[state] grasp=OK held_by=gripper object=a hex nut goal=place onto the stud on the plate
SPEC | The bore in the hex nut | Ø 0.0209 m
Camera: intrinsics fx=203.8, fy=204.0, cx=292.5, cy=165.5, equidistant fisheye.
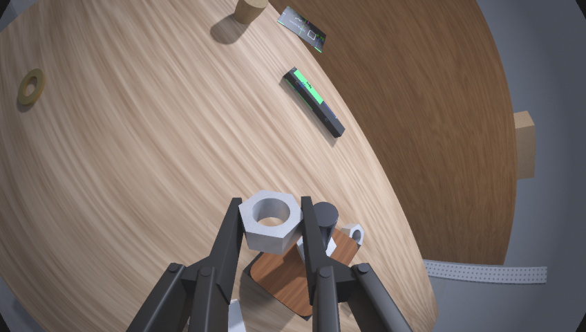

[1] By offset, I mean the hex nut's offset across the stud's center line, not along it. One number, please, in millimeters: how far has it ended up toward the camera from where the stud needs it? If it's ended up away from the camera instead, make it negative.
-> +13.6 mm
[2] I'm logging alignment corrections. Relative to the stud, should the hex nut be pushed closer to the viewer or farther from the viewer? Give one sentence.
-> It should be pushed farther from the viewer.
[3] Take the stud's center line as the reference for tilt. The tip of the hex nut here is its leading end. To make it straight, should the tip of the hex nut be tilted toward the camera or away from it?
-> The tip should be tilted 15° away from the camera.
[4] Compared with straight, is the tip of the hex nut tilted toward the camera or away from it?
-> The tip is tilted 15° toward the camera.
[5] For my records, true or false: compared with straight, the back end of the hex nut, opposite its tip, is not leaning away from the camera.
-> False
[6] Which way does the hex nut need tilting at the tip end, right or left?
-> Right
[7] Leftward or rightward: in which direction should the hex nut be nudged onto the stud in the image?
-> Rightward
